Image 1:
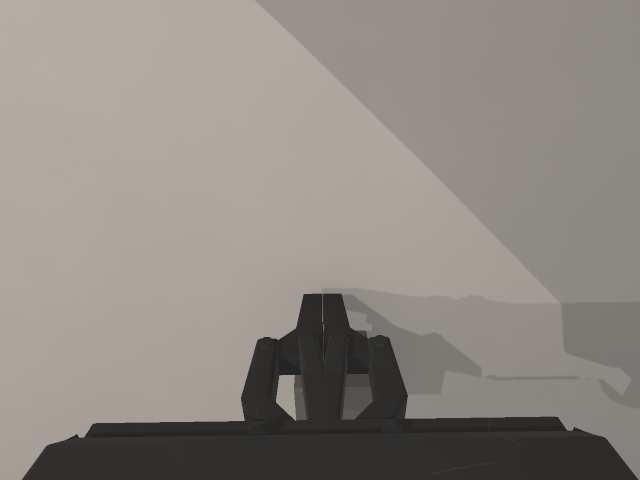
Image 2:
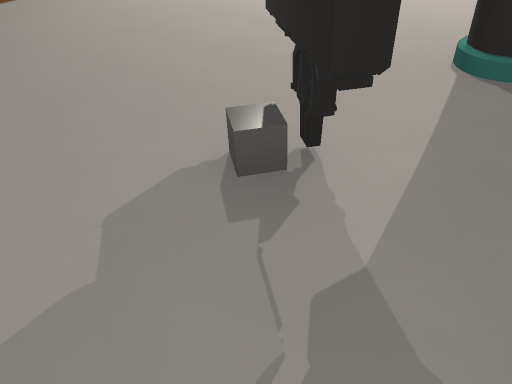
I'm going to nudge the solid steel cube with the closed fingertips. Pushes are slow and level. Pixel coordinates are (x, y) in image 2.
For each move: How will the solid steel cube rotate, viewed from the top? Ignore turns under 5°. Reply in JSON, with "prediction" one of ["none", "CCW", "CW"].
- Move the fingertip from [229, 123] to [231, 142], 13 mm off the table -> {"prediction": "CCW"}
